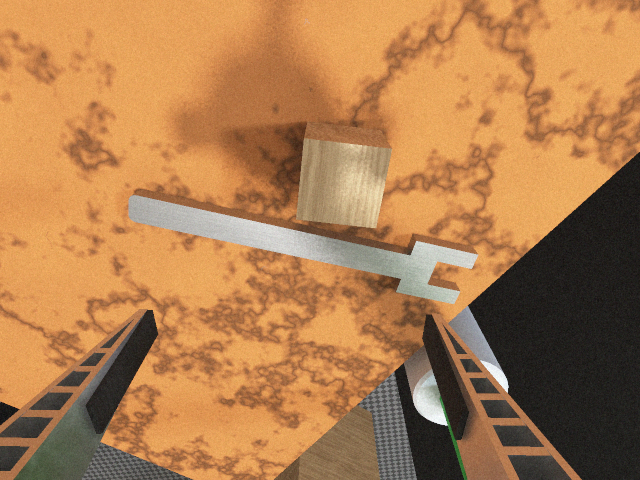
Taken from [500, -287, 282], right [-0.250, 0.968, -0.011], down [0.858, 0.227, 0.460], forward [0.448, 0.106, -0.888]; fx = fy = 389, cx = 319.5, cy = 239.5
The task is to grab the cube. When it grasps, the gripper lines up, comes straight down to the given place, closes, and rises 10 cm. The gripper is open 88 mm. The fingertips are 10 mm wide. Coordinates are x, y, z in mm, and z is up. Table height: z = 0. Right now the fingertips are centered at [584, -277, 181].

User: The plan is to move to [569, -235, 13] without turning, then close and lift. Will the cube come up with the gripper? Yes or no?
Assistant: No

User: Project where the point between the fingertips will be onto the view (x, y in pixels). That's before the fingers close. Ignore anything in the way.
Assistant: [371, 165]

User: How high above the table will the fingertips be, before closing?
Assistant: 13 mm

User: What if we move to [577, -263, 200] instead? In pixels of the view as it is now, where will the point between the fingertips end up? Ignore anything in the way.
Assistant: [336, 360]

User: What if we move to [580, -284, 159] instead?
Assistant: [279, 273]

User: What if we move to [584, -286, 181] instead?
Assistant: [263, 318]

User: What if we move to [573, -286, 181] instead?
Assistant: [268, 292]

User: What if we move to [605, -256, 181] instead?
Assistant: [334, 381]

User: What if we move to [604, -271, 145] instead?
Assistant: [299, 308]

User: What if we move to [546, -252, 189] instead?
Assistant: [408, 256]

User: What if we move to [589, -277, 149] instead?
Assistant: [294, 282]
